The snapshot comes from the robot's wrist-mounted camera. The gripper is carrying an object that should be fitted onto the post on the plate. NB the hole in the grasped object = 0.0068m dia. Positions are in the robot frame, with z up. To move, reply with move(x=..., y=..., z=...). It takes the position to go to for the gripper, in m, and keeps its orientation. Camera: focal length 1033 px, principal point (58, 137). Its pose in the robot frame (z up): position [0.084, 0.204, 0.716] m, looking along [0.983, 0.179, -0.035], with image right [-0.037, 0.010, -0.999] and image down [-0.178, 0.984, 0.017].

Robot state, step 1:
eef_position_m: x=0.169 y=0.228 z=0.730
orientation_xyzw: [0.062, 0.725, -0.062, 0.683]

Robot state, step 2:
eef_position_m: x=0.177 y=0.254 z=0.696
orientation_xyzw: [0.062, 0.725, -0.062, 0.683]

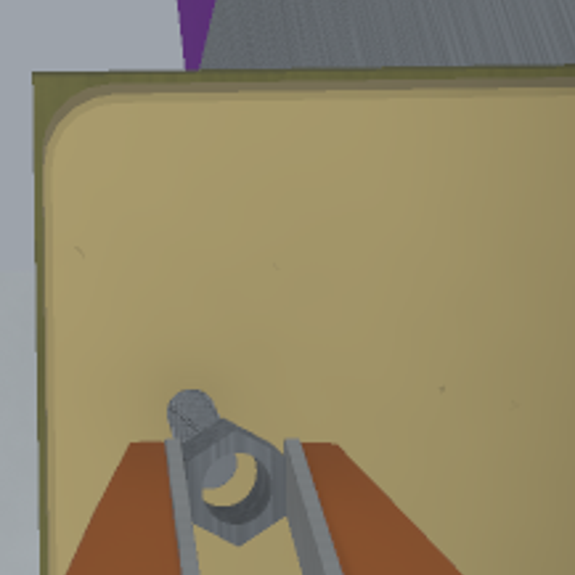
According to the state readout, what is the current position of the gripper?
x=0.177 y=0.254 z=0.696
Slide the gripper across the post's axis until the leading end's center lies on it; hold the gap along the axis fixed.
move(x=0.177, y=0.257, z=0.696)
